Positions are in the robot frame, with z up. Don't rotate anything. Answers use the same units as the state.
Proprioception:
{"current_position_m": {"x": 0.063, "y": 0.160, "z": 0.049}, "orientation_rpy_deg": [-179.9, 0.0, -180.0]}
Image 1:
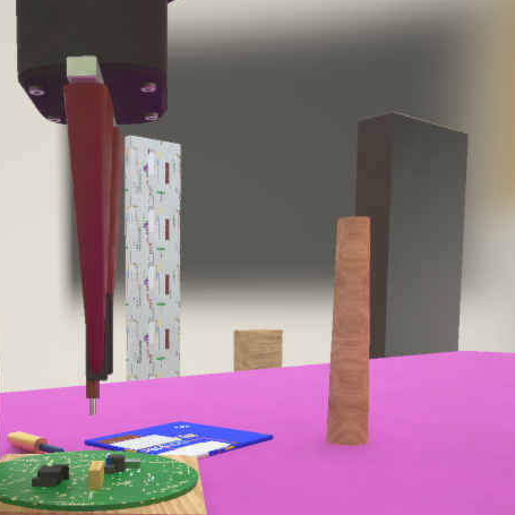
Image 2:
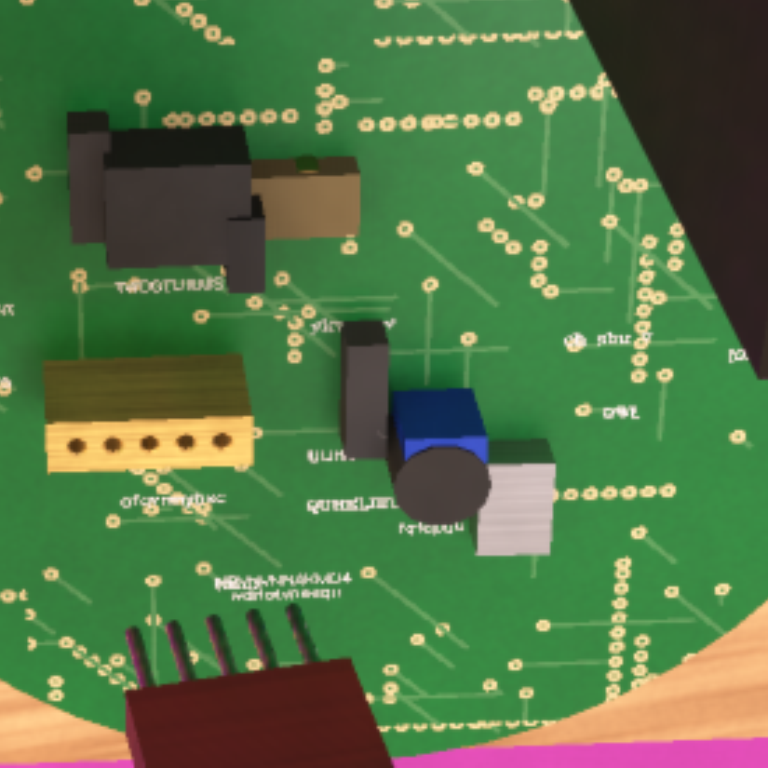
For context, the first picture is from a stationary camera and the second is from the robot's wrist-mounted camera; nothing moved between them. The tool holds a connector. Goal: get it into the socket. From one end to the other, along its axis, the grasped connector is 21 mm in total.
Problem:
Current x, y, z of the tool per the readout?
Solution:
{"x": 0.063, "y": 0.160, "z": 0.049}

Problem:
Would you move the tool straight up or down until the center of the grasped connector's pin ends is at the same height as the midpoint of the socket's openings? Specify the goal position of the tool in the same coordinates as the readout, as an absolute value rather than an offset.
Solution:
{"x": 0.063, "y": 0.160, "z": 0.031}

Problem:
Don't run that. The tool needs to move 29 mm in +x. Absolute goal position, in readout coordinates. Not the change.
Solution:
{"x": 0.092, "y": 0.160, "z": 0.049}
